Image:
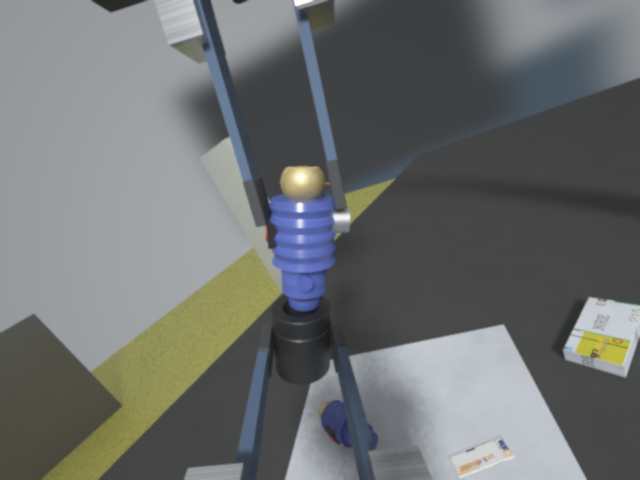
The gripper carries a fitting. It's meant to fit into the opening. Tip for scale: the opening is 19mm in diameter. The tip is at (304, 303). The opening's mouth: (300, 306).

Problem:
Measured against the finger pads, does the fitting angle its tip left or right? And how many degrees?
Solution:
Left, 13 degrees

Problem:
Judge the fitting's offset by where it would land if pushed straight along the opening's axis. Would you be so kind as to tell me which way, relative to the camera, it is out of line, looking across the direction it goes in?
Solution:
Away from the camera

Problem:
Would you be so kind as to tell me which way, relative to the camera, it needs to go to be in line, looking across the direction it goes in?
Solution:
Toward the camera

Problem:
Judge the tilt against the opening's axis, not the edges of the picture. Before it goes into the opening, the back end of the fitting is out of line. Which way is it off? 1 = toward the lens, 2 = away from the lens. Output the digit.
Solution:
2
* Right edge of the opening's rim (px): (318, 305)
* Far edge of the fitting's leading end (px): (304, 296)
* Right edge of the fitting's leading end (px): (319, 302)
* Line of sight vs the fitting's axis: 60 degrees
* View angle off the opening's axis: 58 degrees

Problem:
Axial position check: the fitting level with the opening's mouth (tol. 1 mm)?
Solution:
Yes
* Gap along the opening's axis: 0.4 mm
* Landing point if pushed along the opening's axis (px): (304, 303)
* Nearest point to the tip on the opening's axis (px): (300, 305)
